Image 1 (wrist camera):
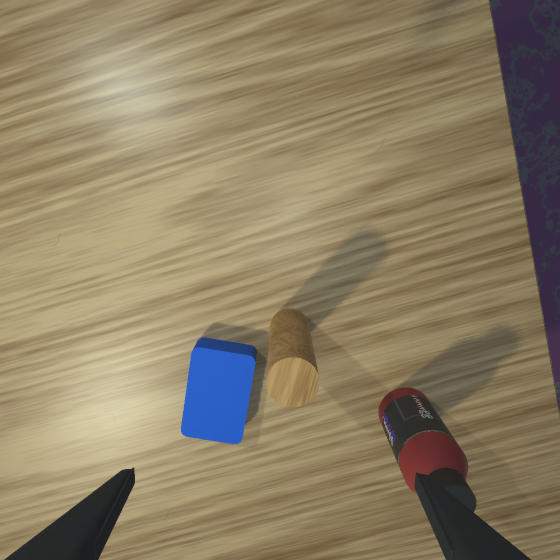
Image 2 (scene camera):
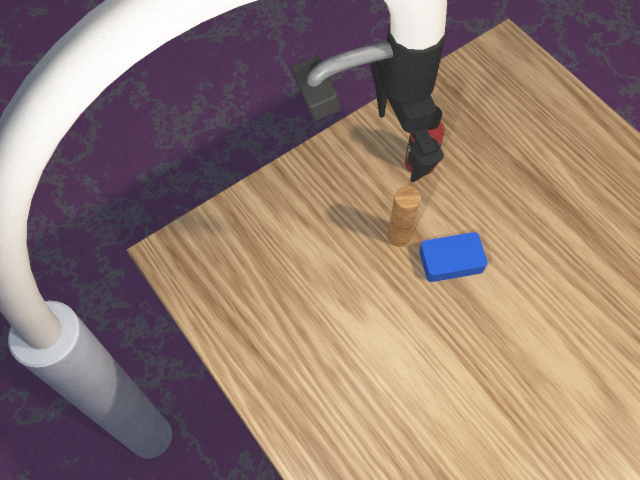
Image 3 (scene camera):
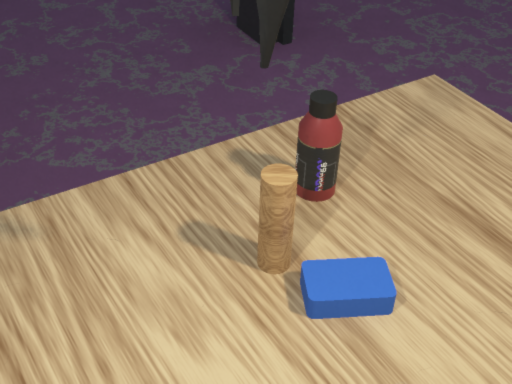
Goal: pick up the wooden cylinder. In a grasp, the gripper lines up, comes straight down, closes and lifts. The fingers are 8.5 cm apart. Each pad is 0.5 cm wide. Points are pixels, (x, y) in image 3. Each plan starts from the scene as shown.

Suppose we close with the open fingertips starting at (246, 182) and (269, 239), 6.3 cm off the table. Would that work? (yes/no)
no

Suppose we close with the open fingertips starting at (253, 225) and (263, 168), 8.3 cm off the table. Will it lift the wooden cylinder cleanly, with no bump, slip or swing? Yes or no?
No

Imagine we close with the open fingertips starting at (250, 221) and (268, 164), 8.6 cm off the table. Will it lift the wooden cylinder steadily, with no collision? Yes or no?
No

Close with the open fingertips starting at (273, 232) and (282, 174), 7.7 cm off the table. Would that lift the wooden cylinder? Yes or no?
Yes

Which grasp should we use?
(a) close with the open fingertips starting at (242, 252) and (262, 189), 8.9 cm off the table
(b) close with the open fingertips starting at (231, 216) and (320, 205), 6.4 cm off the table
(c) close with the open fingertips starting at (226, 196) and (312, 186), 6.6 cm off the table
(b)

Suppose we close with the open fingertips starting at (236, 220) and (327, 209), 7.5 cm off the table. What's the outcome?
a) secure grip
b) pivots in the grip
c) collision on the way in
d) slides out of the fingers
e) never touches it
d
